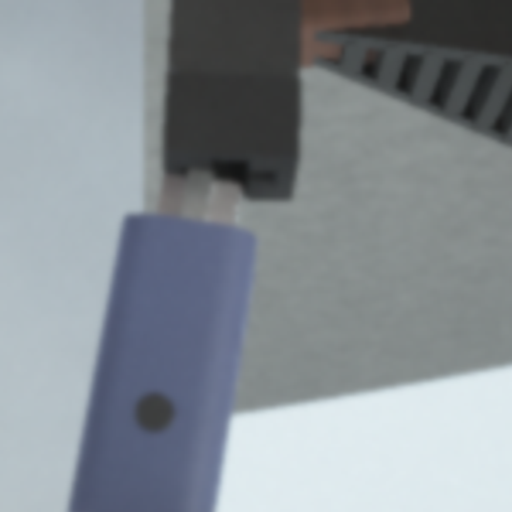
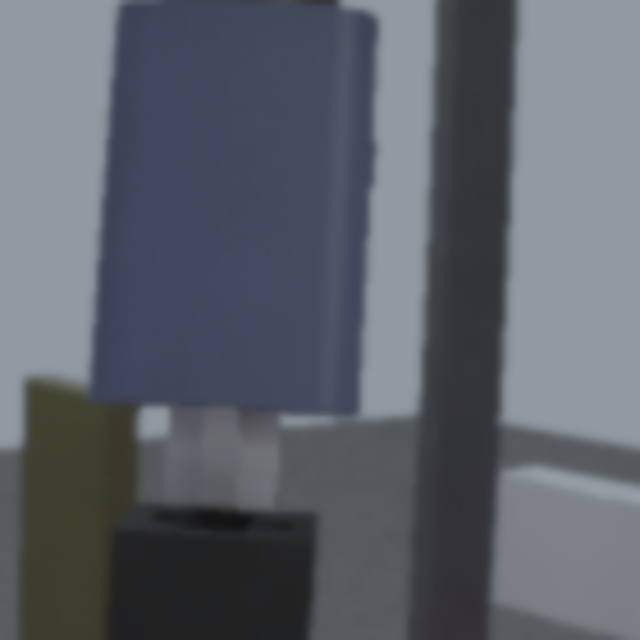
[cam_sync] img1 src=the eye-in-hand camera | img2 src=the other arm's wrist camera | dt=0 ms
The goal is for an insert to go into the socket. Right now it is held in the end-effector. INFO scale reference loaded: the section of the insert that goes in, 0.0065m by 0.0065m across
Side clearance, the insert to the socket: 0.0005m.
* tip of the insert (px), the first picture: (202, 183)
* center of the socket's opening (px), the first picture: (229, 177)
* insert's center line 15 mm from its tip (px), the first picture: (172, 358)
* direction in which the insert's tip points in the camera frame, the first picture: [0.17, -0.91, 0.39]
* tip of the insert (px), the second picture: (219, 506)
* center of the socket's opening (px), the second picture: (220, 521)
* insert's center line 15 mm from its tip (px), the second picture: (235, 254)
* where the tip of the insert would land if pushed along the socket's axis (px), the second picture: (219, 515)
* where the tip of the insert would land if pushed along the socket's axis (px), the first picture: (202, 177)
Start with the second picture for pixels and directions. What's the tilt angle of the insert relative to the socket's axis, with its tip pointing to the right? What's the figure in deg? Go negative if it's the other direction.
-0.4
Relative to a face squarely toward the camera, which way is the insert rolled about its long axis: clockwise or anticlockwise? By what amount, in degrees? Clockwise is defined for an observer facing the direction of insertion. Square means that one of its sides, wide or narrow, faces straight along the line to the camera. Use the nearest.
3.6° clockwise
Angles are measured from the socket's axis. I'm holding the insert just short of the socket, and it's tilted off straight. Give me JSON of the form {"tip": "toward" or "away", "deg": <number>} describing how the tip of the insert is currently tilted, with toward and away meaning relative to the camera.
{"tip": "toward", "deg": 6.4}
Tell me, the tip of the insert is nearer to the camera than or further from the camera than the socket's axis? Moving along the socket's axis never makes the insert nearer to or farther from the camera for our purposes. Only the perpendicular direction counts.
further
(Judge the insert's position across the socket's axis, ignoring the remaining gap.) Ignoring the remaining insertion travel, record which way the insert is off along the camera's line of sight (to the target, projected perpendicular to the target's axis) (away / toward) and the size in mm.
Away, 2 mm
